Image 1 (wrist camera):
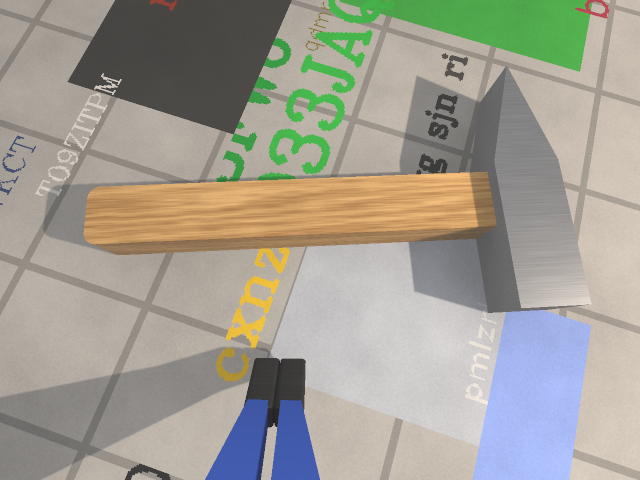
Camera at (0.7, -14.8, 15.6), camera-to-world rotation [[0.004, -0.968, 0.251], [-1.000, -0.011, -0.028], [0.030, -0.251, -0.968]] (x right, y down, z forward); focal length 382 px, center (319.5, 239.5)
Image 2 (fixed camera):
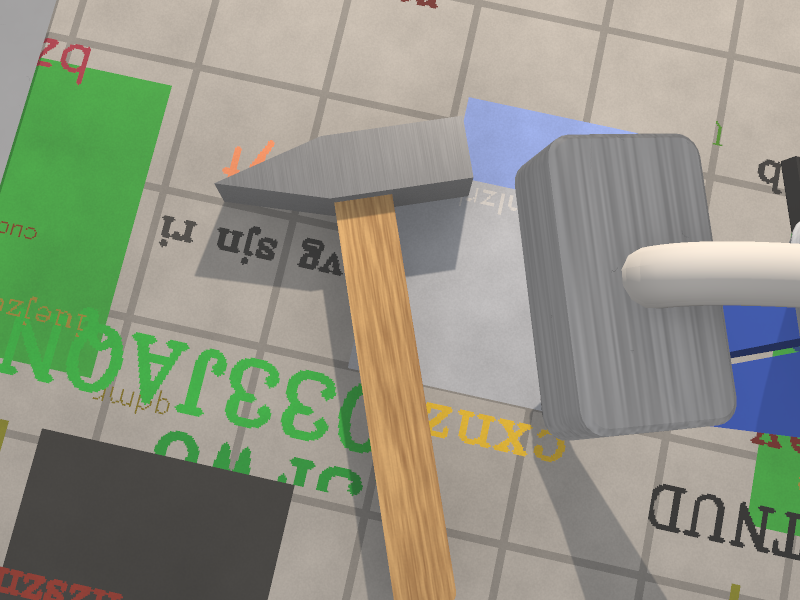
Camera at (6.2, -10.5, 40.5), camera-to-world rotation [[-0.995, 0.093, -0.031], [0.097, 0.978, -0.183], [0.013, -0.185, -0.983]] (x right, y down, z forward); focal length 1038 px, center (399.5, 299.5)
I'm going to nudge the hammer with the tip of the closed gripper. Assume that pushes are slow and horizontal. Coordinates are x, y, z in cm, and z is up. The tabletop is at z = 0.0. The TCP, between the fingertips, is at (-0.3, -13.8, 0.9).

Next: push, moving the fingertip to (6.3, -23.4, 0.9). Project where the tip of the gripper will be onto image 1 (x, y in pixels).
(518, 200)

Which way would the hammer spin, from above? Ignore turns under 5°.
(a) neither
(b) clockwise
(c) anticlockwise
a

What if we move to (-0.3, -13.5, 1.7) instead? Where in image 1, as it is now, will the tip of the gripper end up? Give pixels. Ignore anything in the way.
(271, 369)
